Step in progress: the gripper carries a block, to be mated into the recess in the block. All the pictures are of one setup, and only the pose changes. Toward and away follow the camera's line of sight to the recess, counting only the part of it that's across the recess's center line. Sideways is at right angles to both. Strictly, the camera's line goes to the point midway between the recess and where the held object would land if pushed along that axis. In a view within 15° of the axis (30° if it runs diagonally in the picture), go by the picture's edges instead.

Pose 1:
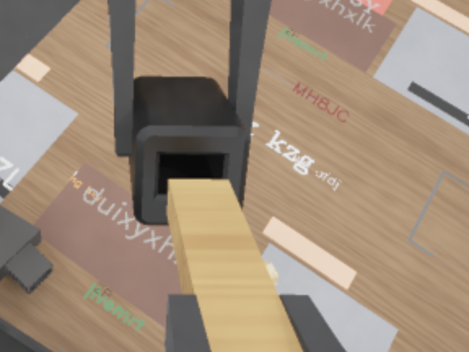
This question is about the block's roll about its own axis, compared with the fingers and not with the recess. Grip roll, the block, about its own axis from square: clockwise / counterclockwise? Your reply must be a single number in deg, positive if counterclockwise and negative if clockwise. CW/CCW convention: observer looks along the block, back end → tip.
0.0
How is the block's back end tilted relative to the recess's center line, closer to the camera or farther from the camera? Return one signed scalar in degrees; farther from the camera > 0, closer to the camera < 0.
0.0
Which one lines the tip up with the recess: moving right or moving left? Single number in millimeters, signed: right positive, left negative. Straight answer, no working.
0.0
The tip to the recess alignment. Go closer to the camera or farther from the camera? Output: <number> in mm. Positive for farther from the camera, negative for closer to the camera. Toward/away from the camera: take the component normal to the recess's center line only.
0.0
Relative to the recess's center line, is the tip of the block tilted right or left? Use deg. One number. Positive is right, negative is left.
0.0

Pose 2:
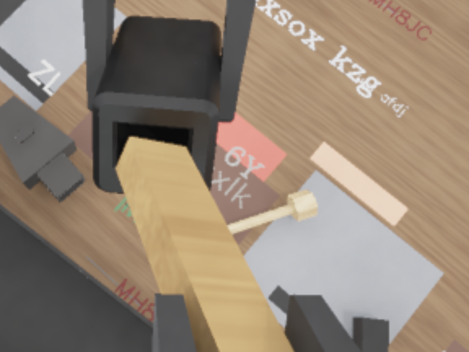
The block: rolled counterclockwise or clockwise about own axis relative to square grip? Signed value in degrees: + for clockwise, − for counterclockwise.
19.0
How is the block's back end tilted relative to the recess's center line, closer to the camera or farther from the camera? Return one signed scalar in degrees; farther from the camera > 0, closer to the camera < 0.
0.3
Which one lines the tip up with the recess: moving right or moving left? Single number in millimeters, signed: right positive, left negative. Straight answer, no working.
0.0
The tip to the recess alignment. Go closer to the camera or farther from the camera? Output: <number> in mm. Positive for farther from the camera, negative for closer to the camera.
-0.1
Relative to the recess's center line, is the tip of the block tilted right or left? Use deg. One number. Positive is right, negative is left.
-21.1

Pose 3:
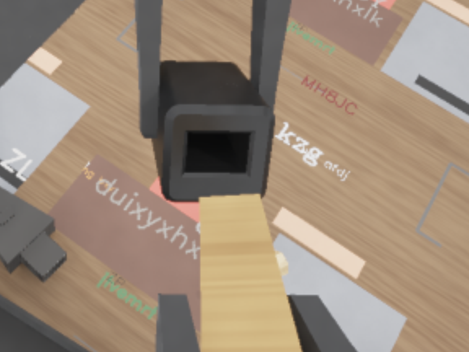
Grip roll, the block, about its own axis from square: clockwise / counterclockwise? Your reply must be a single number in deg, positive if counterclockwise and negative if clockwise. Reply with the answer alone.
7.3
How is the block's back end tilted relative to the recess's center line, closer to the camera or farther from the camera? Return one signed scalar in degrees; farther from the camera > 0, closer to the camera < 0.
-8.0
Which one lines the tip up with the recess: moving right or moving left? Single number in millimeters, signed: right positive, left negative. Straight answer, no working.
2.9
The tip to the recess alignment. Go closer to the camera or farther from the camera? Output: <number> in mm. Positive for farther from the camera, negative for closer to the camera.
-7.5
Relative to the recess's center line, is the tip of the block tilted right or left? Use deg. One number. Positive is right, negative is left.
5.2
